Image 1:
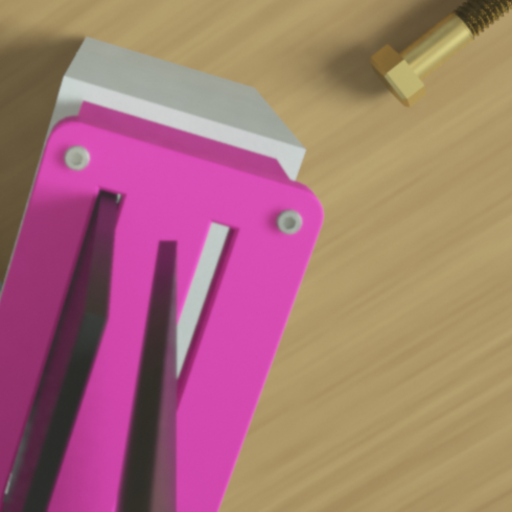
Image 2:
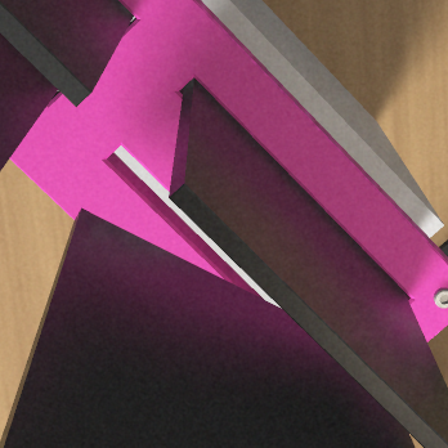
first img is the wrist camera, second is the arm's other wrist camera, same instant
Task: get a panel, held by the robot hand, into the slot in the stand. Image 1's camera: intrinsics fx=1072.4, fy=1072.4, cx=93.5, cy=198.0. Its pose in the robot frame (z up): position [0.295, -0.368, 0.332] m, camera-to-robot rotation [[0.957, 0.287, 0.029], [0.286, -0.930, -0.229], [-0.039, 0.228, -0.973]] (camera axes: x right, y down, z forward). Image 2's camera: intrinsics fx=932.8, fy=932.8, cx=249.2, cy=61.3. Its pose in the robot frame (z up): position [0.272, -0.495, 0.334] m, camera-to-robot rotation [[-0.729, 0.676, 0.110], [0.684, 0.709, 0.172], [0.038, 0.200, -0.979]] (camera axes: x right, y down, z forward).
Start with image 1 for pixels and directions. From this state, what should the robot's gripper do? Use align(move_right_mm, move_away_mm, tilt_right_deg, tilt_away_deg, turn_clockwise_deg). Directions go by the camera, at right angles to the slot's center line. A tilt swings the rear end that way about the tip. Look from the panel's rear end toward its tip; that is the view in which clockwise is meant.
align(0.0, 0.0, 3, 1, 17)
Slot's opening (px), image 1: (165, 397)
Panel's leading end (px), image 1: (167, 426)
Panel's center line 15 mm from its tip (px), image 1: (164, 470)
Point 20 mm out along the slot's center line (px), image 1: (169, 451)
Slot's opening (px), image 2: (226, 263)
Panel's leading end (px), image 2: (227, 289)
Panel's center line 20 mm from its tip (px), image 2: (233, 337)
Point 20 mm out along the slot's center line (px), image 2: (228, 310)
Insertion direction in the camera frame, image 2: [-0.04, -0.20, 0.98]
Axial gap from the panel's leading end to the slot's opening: 11.5 mm
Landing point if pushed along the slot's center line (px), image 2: (226, 263)
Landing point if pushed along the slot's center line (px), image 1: (165, 397)
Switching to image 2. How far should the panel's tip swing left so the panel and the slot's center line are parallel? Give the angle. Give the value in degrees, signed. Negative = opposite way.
-2
